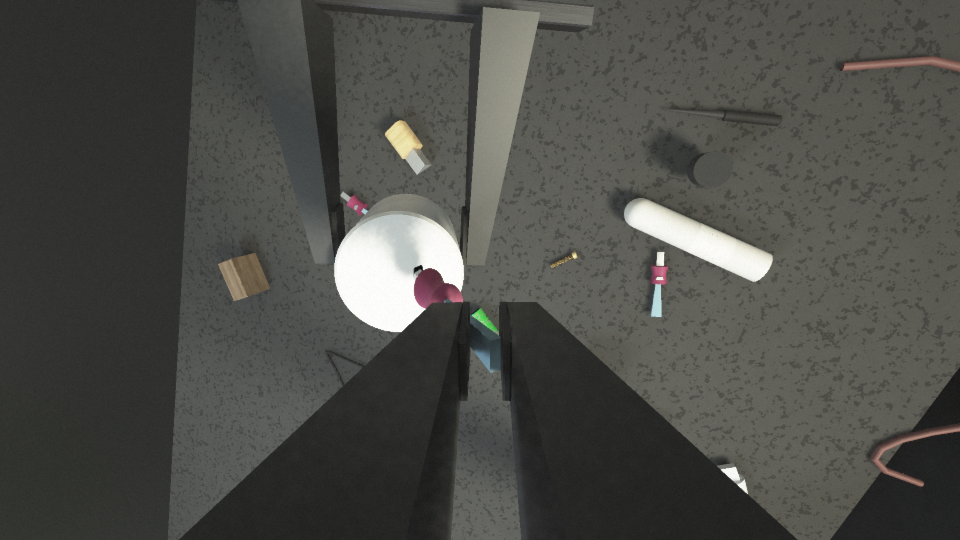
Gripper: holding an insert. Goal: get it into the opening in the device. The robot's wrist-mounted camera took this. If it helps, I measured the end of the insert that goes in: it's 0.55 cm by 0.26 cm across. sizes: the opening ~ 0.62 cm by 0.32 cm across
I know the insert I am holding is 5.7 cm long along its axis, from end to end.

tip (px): (417, 277)
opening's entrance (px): (418, 273)
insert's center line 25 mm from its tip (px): (444, 303)
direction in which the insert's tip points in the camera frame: [-0.44, -0.29, 0.85]
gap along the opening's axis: 5.0 mm
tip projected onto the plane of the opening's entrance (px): (418, 272)
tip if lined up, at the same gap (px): (417, 277)
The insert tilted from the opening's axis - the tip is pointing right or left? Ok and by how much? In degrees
19.7° left
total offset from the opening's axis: 0.2 mm
